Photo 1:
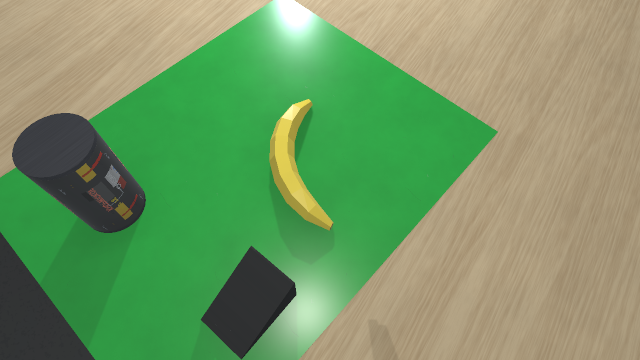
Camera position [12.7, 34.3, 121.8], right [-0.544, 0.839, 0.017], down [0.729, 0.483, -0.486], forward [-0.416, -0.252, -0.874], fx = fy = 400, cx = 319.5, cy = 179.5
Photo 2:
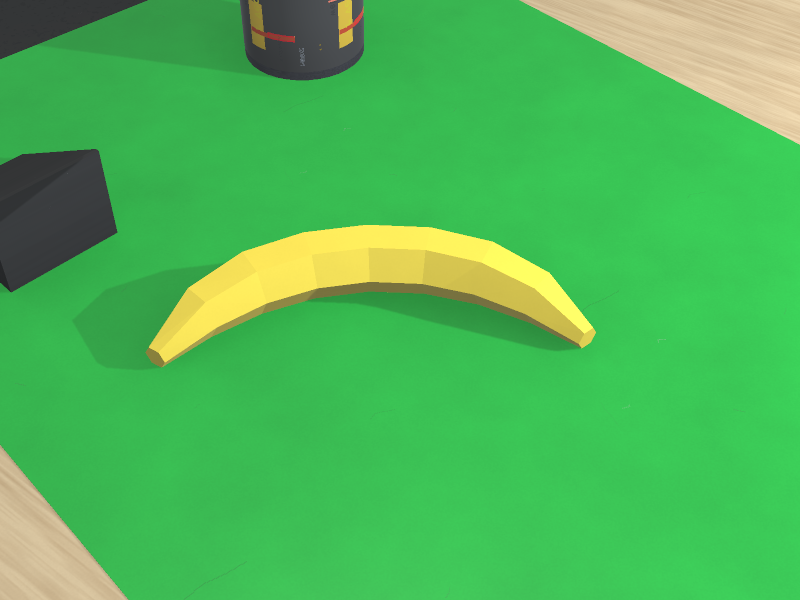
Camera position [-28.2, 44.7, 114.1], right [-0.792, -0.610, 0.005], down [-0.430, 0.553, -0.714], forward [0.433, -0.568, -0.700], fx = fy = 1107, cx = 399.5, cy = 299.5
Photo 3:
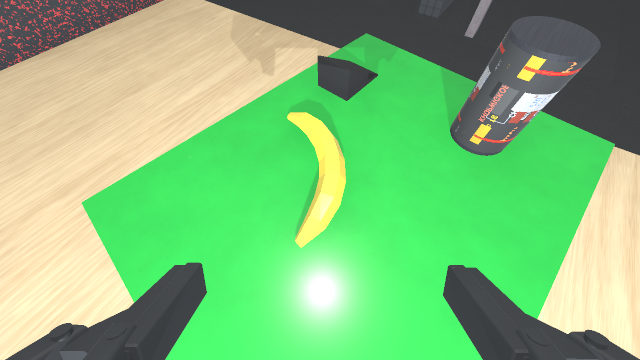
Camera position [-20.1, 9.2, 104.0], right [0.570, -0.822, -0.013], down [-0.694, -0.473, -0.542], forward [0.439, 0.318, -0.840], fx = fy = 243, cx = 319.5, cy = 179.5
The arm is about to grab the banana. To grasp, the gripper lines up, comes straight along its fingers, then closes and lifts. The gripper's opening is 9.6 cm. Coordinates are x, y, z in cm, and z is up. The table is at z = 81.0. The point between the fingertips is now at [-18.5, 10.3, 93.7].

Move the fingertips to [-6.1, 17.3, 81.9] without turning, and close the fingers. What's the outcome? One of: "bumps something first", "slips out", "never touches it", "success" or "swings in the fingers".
success

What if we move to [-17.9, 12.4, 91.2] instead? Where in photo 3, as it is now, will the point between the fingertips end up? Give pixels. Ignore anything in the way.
[296, 252]

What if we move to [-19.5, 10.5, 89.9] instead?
[309, 307]

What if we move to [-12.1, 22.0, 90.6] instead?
[245, 123]

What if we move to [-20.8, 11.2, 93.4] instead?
[268, 317]

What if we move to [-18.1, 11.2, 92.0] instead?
[311, 266]

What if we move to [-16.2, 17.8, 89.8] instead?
[250, 193]

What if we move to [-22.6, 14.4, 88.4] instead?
[221, 316]

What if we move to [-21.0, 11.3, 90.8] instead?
[275, 322]
